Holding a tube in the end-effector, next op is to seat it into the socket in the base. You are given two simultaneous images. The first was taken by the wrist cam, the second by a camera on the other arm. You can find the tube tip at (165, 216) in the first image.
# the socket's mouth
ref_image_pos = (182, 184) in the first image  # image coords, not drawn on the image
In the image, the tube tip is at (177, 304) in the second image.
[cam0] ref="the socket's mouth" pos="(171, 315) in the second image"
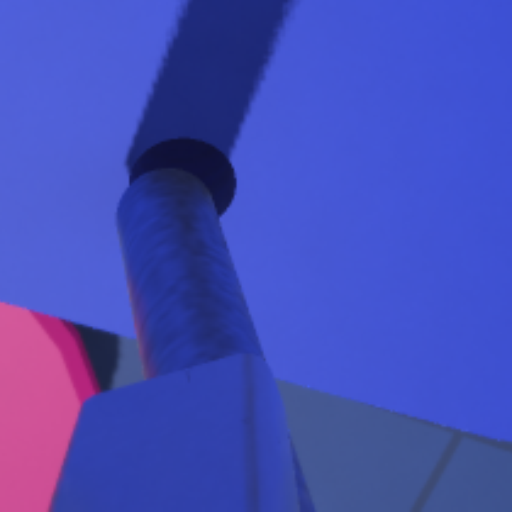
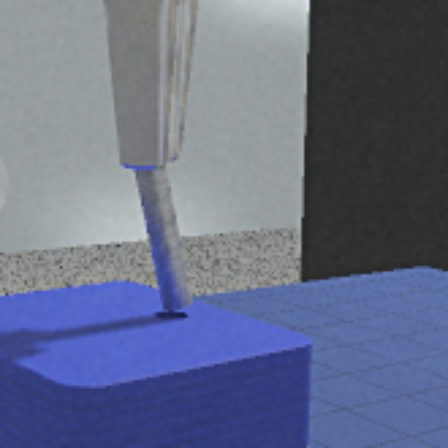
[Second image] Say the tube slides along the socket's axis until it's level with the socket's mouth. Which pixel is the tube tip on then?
(177, 315)
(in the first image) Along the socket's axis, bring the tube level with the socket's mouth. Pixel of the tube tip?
(165, 193)
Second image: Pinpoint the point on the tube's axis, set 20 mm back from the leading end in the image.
(162, 228)
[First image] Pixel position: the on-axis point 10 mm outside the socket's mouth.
(183, 268)
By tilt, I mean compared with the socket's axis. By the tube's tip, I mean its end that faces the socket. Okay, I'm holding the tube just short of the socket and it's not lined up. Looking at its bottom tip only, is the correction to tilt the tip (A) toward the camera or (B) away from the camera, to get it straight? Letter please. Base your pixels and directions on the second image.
A
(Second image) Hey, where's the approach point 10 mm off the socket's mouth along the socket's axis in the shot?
(172, 276)
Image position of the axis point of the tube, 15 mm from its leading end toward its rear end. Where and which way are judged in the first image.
(190, 313)
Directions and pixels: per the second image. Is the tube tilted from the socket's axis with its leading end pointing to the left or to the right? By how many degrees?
12° right
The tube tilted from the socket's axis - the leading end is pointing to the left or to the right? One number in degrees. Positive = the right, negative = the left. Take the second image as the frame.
+12
